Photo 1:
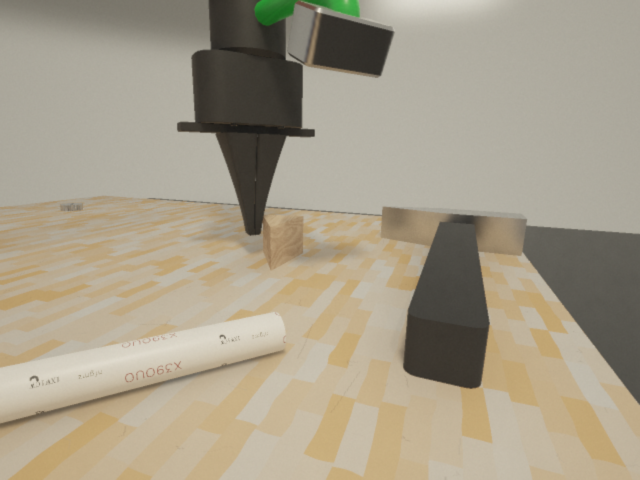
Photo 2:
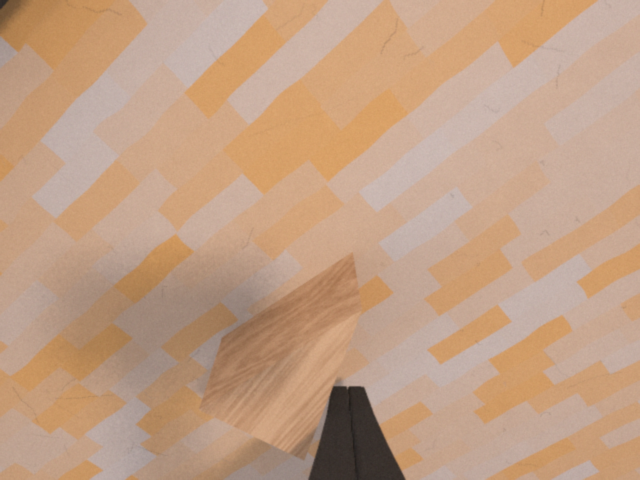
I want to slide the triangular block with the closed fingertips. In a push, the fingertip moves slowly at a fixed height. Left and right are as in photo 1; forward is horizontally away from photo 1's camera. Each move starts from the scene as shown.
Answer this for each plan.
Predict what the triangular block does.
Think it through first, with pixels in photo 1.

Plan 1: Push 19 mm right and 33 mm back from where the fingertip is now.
Center of mass: (279, 238)
Path: (253, 234) to (271, 245)
Looking along the push, its line passes 17 mm right of the center of mass.
Pushing on the right turns it counterclockwise.
Answer: It slides, and turns counterclockwise by about 10° (seen from above).

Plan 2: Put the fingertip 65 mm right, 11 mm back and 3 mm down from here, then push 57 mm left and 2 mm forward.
Center of mass: (279, 238)
Path: (336, 242) to (261, 240)
Looking along the push, its line passes 8 mm left of the center of mass.
Pushing on the left turns it clockwise.
Answer: It slides, and turns clockwise by about 40° (seen from above).
